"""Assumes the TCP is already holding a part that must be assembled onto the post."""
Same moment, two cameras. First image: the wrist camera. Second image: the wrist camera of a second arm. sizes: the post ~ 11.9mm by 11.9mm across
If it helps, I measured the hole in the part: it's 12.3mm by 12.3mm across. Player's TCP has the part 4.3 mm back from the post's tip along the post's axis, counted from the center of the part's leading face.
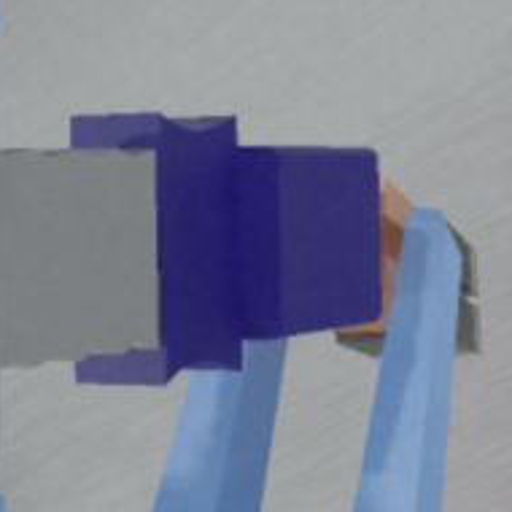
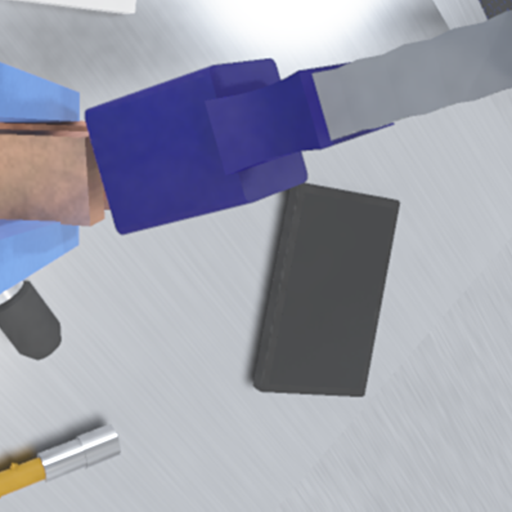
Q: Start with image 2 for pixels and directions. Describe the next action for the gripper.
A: Tilt the part's back end 15.1° toward the bottom of the picture and 11.8° further from the camera, pivoting on its leading end. Turn it 3.8° anticlockwise, as seen from its back end. Shift the part 1.4 mm toward the bottom of the picture. Then slide it straight on.
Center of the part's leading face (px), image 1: (304, 235)
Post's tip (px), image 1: (327, 238)
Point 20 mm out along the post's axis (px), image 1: (286, 211)
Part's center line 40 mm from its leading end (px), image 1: (62, 253)
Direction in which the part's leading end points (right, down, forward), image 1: [0.43, 0.02, 0.90]
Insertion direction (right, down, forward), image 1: [0.15, 0.18, 0.97]
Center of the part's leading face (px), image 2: (137, 163)
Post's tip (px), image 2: (109, 172)
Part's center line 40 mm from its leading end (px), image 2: (411, 81)
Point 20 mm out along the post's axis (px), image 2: (247, 179)
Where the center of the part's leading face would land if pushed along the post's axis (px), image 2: (108, 162)
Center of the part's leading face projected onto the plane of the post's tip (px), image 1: (312, 240)
